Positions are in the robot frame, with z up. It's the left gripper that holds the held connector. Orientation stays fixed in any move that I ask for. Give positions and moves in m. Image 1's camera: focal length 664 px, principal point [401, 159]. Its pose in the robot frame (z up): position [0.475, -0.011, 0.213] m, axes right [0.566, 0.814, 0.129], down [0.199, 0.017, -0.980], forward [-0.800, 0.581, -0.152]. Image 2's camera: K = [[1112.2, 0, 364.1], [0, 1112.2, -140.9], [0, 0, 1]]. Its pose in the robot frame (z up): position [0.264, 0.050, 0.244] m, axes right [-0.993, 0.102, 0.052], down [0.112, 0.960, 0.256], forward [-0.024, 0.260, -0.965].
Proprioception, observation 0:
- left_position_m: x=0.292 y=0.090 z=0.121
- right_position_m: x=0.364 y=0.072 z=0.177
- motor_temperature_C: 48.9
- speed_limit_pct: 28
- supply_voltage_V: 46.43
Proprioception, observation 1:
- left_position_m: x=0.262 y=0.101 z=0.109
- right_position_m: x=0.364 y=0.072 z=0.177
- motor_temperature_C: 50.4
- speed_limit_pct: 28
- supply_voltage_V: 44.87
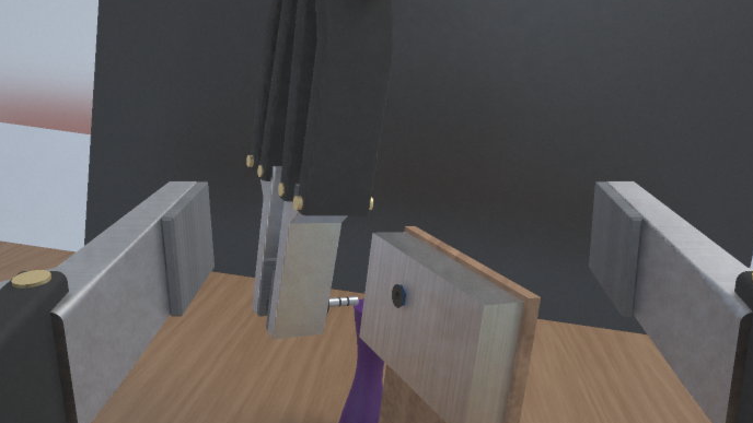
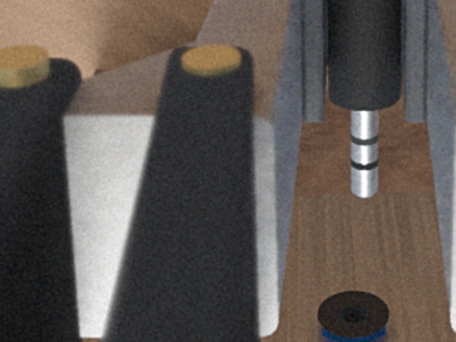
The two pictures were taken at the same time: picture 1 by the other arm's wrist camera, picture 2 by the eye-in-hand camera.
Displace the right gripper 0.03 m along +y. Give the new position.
x=0.364 y=0.102 z=0.177

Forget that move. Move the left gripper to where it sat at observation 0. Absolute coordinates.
x=0.292 y=0.090 z=0.121
